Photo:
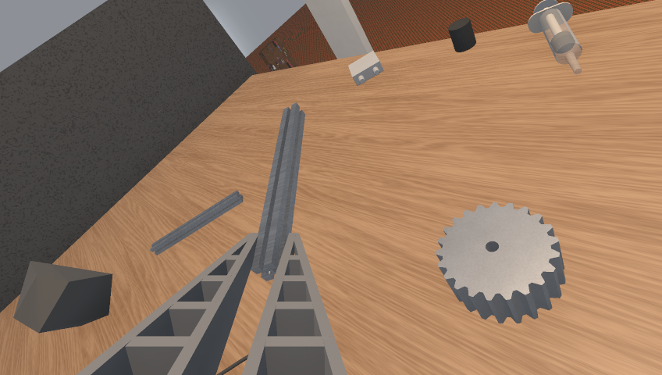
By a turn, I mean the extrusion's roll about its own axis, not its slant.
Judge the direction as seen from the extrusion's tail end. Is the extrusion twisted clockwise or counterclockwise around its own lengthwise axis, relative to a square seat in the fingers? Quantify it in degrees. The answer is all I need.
counterclockwise, 29.7°
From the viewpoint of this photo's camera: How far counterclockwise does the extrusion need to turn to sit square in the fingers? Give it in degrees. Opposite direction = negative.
-29.7
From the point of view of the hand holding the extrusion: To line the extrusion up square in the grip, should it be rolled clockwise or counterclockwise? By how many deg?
clockwise, 29.7°
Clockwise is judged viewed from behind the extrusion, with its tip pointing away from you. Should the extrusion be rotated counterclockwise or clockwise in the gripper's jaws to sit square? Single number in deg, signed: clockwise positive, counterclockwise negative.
29.7
